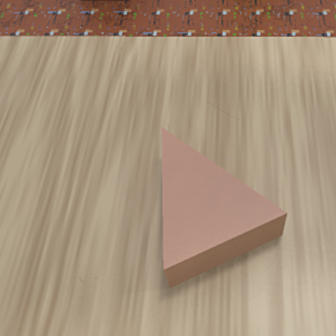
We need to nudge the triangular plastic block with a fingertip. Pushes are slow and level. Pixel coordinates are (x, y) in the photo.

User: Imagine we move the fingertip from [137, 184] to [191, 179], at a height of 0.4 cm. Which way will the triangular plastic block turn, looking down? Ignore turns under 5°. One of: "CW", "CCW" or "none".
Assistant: CW
